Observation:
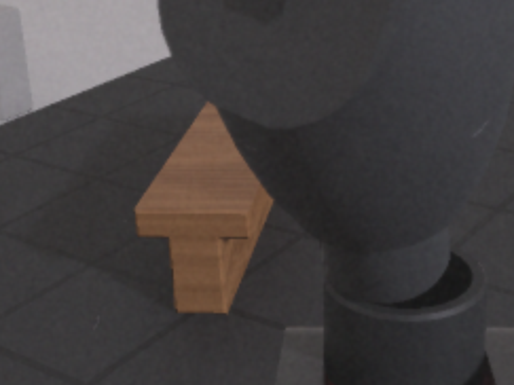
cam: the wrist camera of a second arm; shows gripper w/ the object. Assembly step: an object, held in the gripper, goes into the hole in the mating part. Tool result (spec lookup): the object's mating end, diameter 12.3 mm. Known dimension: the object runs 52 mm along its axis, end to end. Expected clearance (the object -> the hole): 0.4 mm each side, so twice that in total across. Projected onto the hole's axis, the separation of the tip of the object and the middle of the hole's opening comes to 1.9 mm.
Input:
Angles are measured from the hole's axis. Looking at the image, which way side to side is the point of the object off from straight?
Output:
Right
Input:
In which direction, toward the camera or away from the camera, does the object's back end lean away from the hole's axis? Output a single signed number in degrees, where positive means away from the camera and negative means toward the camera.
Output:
-17
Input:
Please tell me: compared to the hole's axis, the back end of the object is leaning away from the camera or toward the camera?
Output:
toward
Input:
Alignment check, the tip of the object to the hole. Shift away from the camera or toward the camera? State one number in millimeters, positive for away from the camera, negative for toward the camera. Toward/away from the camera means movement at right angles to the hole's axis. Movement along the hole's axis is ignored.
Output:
0.6
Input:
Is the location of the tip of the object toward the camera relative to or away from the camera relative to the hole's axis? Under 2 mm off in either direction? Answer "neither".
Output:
neither
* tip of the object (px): (386, 257)
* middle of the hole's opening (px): (405, 273)
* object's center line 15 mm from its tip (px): (372, 137)
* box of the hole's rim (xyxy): [338, 241, 472, 308]
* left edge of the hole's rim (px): (338, 271)
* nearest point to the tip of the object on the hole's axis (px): (405, 255)
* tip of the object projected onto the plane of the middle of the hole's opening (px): (386, 275)
